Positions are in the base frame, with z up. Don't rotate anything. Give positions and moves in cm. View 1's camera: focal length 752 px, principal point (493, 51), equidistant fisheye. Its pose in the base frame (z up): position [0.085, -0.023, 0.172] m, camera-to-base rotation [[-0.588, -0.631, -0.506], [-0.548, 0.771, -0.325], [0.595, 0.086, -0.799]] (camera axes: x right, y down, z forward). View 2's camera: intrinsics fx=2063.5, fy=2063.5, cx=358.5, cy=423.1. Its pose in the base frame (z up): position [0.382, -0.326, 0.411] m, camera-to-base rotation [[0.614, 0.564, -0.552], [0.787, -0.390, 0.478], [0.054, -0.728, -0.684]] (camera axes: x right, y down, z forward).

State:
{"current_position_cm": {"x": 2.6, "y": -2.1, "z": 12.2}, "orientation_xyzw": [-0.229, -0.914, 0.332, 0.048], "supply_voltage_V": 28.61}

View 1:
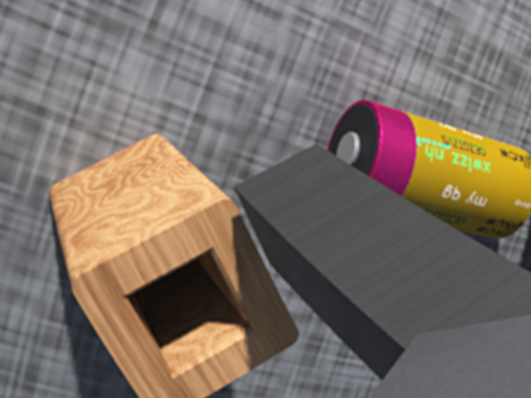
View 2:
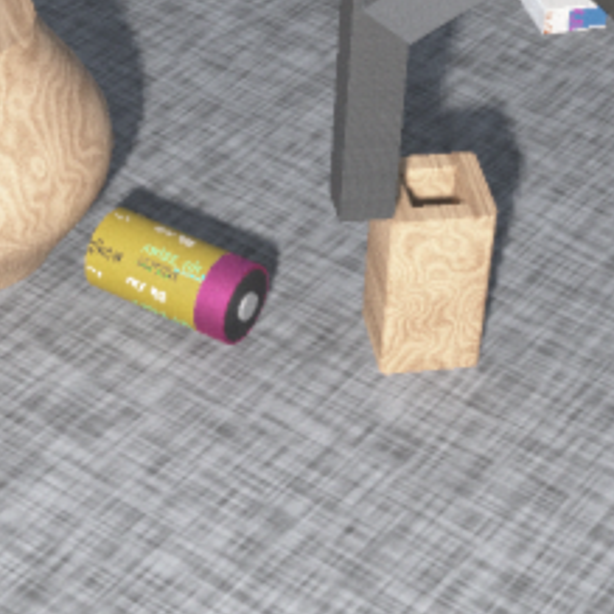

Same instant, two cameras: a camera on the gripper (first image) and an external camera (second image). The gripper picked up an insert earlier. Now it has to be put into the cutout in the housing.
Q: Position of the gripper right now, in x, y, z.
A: {"x": 2.6, "y": -2.1, "z": 12.2}
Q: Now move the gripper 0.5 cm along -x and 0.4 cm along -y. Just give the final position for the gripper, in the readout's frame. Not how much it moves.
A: {"x": 2.1, "y": -2.5, "z": 12.2}
